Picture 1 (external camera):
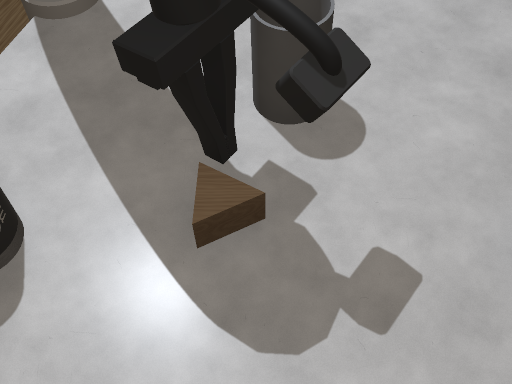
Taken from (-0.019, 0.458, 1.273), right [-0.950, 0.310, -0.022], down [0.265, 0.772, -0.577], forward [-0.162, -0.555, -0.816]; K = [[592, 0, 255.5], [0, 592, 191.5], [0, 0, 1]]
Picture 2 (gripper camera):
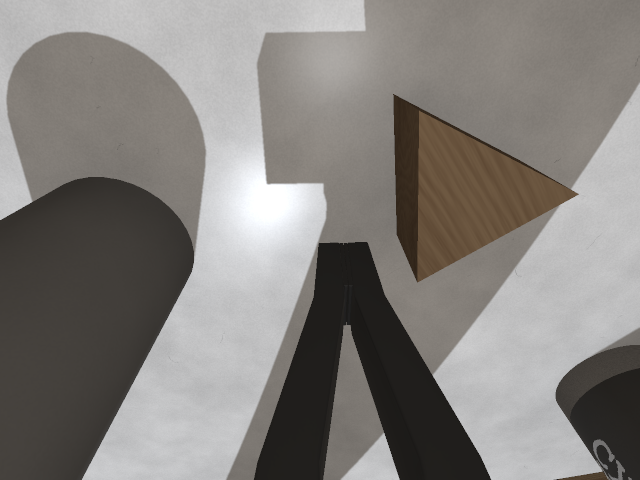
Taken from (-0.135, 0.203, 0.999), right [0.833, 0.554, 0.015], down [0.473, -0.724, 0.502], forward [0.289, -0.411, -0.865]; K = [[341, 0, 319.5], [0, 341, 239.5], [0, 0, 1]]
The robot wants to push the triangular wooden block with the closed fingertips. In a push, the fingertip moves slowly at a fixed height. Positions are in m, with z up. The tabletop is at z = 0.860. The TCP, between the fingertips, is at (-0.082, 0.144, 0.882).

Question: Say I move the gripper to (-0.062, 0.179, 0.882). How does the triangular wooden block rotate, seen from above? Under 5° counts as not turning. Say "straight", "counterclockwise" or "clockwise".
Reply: counterclockwise

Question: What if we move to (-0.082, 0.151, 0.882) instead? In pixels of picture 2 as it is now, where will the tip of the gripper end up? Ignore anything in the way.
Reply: (352, 250)

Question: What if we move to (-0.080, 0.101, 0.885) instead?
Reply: (292, 332)
